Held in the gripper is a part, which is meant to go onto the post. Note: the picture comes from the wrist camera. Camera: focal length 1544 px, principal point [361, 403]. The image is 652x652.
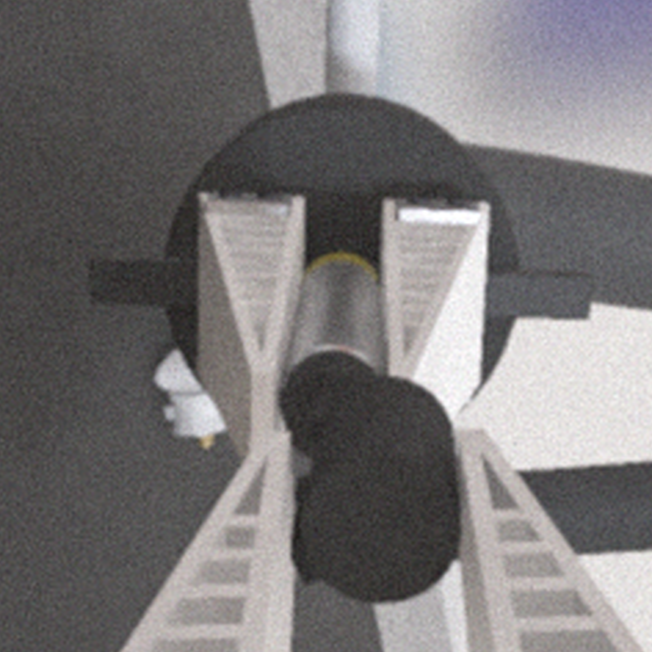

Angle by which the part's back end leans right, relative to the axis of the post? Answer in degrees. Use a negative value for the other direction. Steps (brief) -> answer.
Leading end at [386, 441]
30 mm back along its center line: [381, 518]
If it were straight, that would be at [389, 508]
The difference has a component of 7.8 px left
At about 8.22 px/mm, that's 7.8 / 8.22 = 0.9 mm
Its back end leans asin(0.9 / 30) = 2° that way, so its leading end points right
Final answer: -2
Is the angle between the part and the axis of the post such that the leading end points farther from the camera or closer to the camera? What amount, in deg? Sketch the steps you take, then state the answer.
Leading end at [386, 441]
30 mm back along its center line: [381, 518]
If it were straight, that would be at [389, 508]
The difference has a component of 9.8 px farther from the camera
At about 7.81 px/mm, that's 9.8 / 7.81 = 1.3 mm
Its back end leans asin(1.3 / 30) = 2° that way, so its leading end points closer to the camera
Final answer: 2° closer
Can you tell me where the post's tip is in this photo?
[330, 430]
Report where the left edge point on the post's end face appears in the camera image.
[313, 430]
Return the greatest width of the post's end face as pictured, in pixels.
33
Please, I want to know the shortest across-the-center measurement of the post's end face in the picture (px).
31
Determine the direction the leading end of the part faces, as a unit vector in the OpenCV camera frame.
[0.03, -0.29, 0.96]
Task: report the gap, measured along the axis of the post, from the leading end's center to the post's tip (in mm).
7.4
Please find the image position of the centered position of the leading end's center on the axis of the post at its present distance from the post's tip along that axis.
[329, 444]
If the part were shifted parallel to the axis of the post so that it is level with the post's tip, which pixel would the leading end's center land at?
[385, 427]
